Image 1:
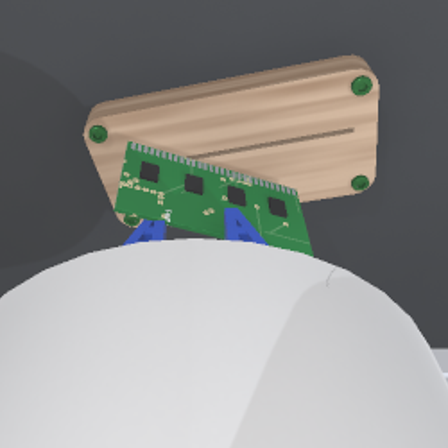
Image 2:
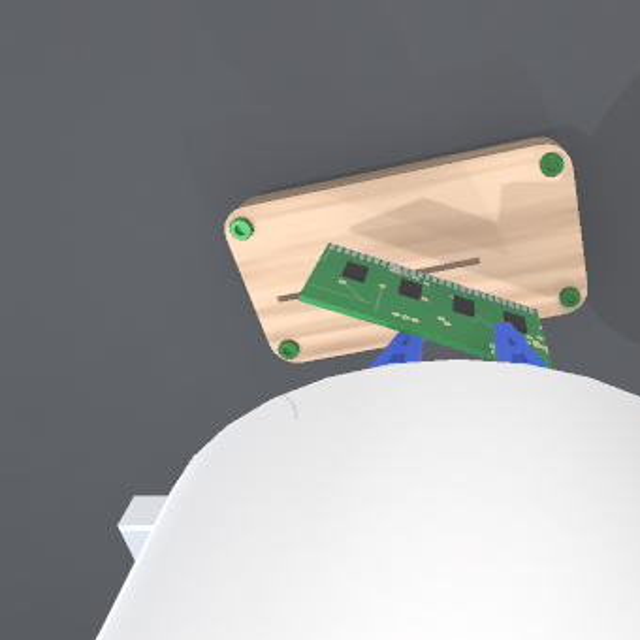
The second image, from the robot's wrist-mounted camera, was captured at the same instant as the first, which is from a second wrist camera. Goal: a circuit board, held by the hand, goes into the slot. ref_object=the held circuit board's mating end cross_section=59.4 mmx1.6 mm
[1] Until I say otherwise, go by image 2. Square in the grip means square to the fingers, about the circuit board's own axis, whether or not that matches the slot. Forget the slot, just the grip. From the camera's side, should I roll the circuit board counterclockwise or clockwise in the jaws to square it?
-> counterclockwise

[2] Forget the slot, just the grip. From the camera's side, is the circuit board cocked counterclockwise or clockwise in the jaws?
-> clockwise

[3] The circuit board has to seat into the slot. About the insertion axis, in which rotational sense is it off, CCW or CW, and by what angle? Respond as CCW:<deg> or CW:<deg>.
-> CW:31

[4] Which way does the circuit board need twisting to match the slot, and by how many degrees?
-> Counterclockwise, 31°

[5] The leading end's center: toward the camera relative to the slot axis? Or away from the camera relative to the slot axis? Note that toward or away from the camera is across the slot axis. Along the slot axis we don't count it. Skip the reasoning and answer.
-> Toward

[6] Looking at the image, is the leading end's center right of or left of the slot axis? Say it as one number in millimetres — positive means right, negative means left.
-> +15.6

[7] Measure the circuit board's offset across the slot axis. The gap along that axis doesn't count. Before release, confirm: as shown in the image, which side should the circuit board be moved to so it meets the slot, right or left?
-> Left
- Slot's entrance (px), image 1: (264, 145)
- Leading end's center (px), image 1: (214, 167)
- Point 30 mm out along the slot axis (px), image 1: (275, 203)
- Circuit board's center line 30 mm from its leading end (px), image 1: (218, 230)
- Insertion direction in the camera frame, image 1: [0.00, -0.64, 0.77]
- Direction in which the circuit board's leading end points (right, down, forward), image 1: [0.00, -0.64, 0.77]
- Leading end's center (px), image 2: (435, 279)
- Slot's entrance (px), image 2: (377, 280)
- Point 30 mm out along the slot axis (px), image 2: (361, 330)
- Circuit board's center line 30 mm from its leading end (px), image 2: (430, 332)
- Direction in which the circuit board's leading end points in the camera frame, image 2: [0.00, -0.45, 0.89]
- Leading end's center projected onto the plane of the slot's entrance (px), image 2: (435, 268)
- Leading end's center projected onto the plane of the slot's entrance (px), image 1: (214, 154)
